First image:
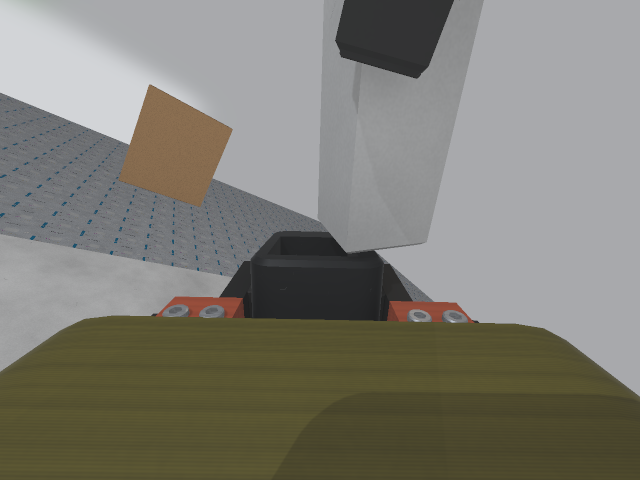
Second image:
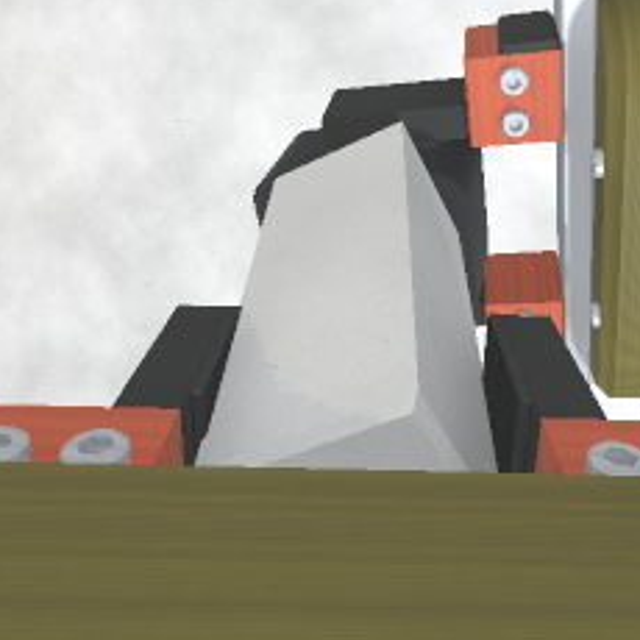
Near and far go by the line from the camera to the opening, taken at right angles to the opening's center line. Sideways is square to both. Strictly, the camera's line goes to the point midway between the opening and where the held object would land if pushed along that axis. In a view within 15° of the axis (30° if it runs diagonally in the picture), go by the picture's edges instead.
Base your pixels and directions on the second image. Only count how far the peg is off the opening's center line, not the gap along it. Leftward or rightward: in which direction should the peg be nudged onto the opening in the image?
Rightward
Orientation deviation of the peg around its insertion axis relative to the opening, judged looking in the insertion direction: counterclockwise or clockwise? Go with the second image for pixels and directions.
counterclockwise
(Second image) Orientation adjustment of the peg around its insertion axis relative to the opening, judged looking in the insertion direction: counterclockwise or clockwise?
clockwise
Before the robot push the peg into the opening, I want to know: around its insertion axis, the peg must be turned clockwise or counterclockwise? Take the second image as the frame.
Clockwise
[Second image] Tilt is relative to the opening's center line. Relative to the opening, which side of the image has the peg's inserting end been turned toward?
Left
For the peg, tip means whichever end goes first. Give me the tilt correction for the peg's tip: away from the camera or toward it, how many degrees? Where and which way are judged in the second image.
Toward the camera, 7°
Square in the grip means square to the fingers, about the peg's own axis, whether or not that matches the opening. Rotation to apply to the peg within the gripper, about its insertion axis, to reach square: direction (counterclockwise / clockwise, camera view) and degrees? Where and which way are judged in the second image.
clockwise, 28°
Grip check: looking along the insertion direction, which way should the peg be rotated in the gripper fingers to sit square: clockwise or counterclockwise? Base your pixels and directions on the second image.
Clockwise
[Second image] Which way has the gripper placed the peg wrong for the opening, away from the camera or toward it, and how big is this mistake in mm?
Toward the camera, 15.0 mm.
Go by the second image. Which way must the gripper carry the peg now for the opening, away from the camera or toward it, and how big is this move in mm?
Away from the camera, 15.0 mm.
